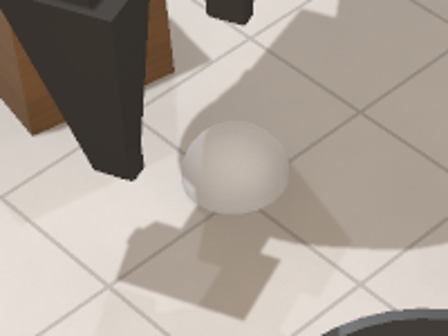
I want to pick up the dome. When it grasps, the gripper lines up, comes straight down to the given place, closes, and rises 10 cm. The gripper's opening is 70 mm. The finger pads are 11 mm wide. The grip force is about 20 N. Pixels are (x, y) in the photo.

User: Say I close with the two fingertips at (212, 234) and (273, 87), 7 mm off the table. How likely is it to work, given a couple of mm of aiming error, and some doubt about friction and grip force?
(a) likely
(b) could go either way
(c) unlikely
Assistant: b
